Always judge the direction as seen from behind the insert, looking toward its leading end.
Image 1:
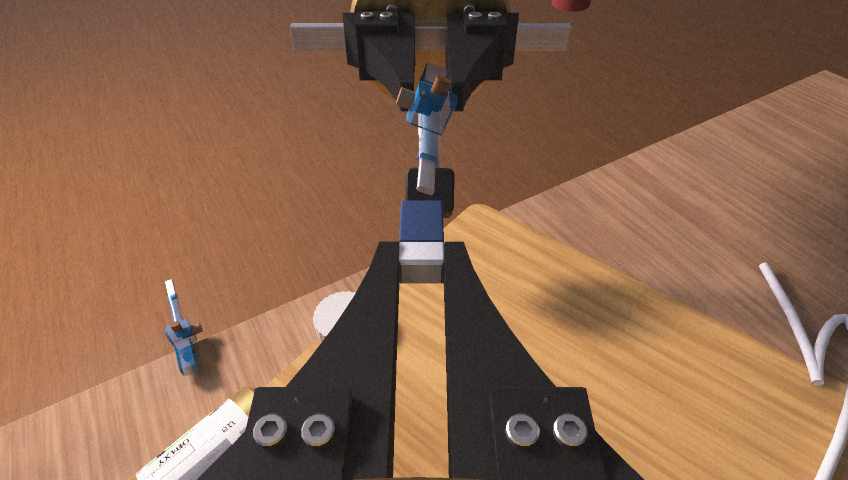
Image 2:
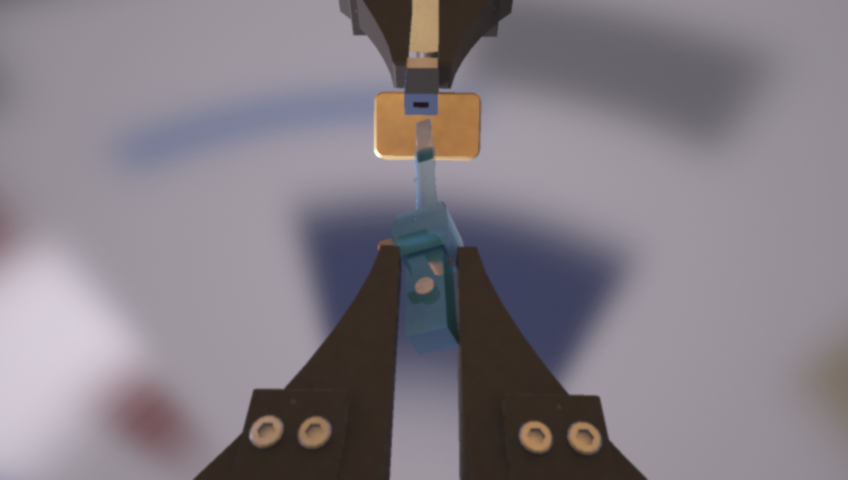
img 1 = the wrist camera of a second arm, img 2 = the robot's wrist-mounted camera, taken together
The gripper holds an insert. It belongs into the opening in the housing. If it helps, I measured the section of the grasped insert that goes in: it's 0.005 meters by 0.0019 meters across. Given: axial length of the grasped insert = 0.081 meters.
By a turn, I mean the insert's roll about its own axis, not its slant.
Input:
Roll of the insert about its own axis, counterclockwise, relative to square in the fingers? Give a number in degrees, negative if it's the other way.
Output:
21
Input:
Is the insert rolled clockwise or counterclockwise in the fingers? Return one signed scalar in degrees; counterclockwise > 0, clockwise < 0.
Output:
21
